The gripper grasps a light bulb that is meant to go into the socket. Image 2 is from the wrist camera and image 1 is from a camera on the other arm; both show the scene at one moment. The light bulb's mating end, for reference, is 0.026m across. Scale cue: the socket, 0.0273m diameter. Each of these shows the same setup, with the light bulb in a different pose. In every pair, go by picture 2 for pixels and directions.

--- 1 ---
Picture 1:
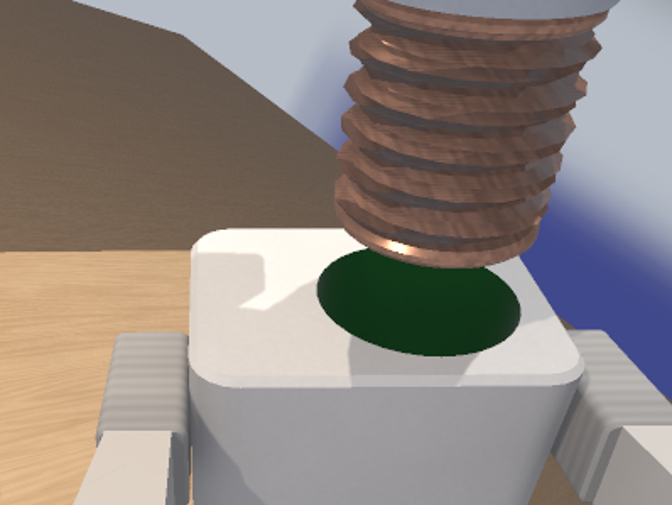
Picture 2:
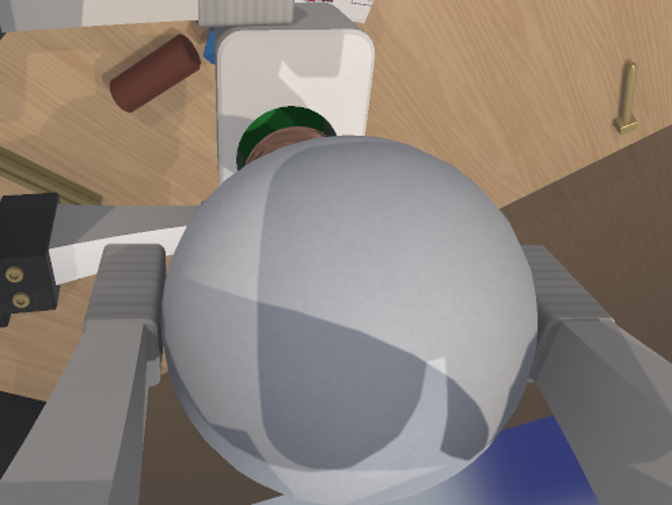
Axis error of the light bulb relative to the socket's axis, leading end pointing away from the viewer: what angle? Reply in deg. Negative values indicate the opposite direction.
0
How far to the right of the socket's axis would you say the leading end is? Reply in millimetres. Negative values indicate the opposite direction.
0.0
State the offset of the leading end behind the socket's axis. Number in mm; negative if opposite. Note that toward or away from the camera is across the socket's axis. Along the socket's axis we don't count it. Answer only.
0.0
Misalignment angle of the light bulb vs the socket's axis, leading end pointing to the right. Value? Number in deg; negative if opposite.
0
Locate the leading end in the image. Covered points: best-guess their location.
(293, 175)
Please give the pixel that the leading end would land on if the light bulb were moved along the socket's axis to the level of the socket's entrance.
(288, 158)
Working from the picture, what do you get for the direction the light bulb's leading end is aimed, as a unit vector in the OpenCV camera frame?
[-0.05, -0.58, 0.81]

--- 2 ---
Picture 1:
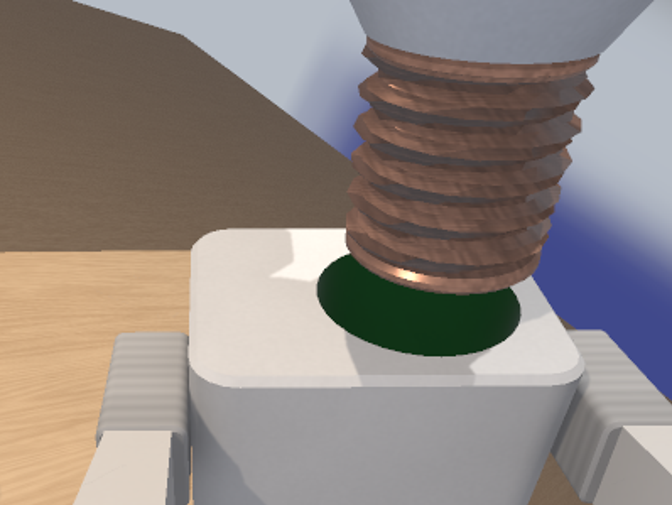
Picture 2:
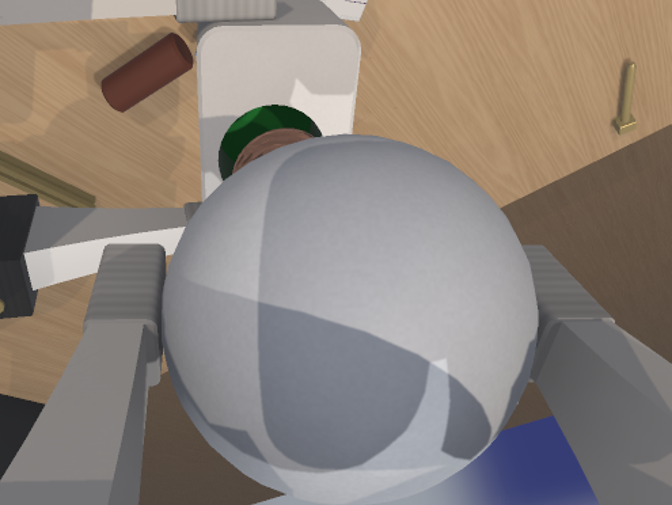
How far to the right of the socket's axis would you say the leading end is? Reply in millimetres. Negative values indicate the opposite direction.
1.2
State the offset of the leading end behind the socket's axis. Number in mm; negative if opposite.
2.8
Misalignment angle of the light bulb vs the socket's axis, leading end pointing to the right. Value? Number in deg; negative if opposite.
-3
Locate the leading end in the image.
(282, 177)
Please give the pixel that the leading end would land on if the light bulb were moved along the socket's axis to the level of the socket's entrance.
(279, 168)
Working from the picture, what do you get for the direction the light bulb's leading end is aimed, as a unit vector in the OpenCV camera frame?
[-0.10, -0.57, 0.82]

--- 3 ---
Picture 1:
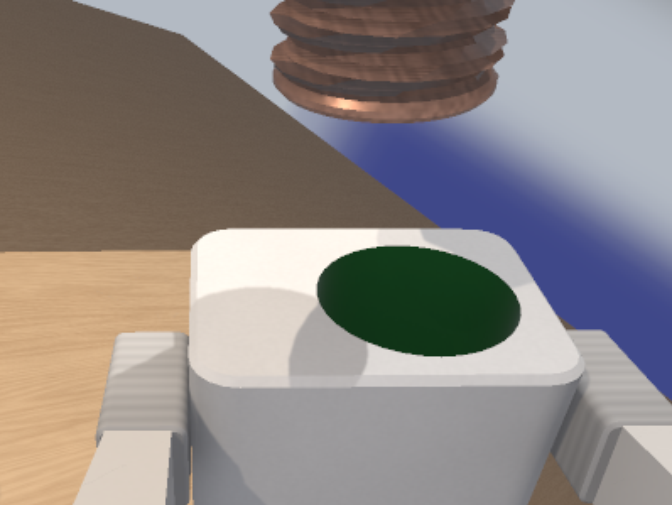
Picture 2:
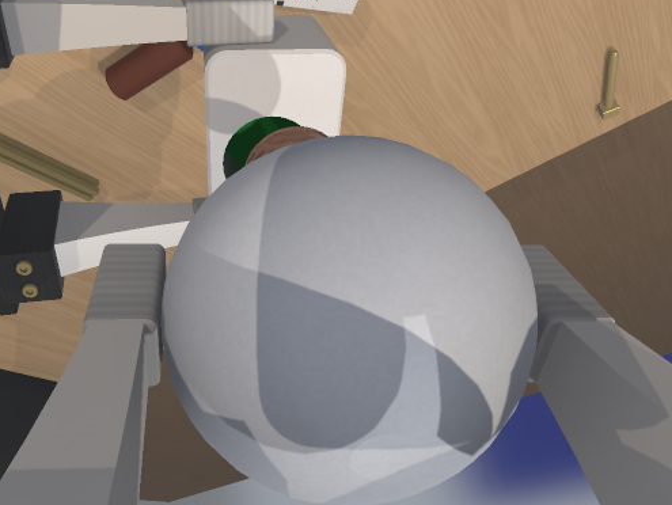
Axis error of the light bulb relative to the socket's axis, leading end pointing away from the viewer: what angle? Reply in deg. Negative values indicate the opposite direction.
2
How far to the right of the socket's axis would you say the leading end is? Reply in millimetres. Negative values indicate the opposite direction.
5.2
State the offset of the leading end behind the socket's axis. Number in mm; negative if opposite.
-7.0
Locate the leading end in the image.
(293, 175)
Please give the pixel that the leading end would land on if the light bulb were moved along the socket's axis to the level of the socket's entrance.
(281, 135)
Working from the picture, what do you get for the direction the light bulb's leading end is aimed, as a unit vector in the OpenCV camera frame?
[-0.05, -0.58, 0.81]
